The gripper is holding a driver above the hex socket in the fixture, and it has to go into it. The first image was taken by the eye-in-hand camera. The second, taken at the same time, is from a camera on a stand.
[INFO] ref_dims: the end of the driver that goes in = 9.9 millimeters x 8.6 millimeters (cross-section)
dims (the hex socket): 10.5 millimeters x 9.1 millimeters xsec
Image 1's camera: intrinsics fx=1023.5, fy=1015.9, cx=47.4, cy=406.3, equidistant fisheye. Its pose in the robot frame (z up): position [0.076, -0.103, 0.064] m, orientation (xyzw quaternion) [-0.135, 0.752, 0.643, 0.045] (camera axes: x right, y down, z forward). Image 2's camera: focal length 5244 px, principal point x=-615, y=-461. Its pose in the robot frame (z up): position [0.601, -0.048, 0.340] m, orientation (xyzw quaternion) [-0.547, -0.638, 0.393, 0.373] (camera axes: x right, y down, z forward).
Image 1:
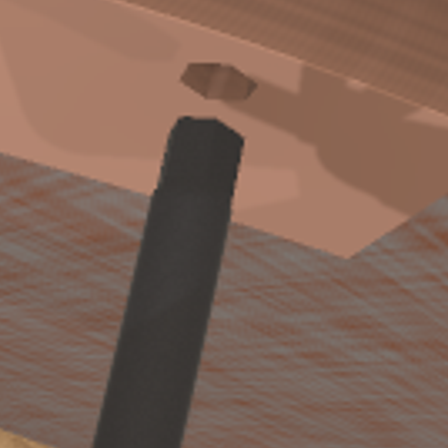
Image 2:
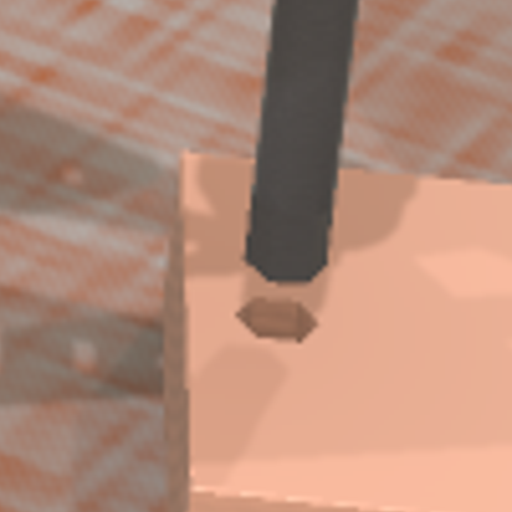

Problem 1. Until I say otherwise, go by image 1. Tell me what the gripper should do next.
Roll the driver 2° clockwise, as seen from its rear end. Then slide it straight in.
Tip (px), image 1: x=207, y=132
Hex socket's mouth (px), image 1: x=218, y=82
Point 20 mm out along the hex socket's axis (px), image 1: x=187, y=223
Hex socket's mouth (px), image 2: x=277, y=319
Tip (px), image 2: x=284, y=267
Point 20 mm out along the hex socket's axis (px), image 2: x=297, y=176
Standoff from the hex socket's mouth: 7.4 mm
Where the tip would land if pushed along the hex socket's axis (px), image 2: x=277, y=319
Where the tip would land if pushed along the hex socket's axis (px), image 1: x=218, y=82
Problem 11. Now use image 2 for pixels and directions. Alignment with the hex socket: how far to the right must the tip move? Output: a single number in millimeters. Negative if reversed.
0.0
